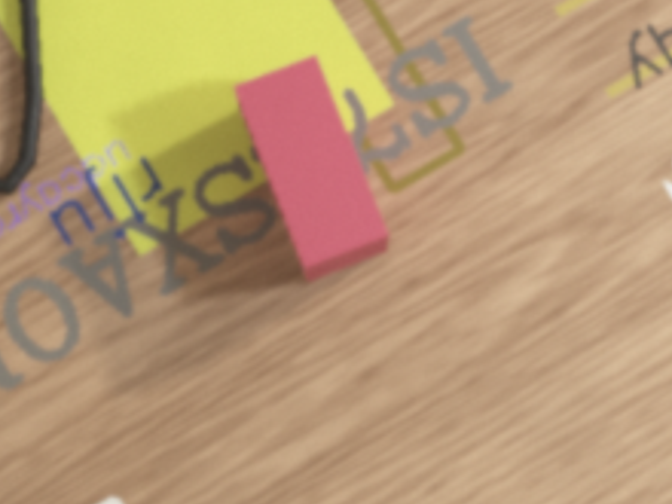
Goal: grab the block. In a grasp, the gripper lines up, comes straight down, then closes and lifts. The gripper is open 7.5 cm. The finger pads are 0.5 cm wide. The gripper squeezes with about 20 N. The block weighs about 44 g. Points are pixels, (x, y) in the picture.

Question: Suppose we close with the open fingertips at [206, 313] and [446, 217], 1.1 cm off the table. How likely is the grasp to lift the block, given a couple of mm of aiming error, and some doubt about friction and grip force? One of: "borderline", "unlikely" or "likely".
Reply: likely
